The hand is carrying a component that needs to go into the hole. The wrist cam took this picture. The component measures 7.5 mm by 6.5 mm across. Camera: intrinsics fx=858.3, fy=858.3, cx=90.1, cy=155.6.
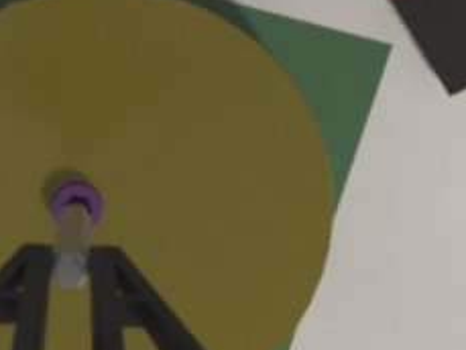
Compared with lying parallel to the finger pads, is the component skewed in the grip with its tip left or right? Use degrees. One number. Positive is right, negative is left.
1

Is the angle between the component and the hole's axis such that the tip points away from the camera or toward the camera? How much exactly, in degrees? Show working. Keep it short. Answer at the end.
If it were straight, the component would be seen about 18° from end-on
It's seen about 15° from end-on
Its tail end leans 18 - 15 = 3° toward the camera, so its tip points away from the camera
Answer: Away, 3°

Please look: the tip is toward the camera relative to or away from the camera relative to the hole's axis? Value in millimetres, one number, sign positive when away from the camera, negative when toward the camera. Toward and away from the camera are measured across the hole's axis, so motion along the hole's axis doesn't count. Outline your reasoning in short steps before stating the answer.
Tip at (75, 217), hole at (77, 208)
Gap along the axis ≈ 31.0 mm
Pushed straight in, it lands at (76, 183)
Its miss has a component of 25.7 px toward the camera
Scale that way ≈ 3.57 px/mm
Offset = 25.7 / 3.57 = 7.2 mm
Answer: -7.2

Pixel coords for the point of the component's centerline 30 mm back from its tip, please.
(71, 255)

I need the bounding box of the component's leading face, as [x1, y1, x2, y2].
[62, 206, 88, 229]

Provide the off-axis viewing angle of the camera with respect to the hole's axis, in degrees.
17°

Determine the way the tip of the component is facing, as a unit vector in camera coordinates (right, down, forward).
[0.01, -0.18, 0.98]

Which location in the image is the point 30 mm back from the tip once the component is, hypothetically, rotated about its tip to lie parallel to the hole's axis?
(74, 263)

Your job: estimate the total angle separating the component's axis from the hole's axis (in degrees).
3°
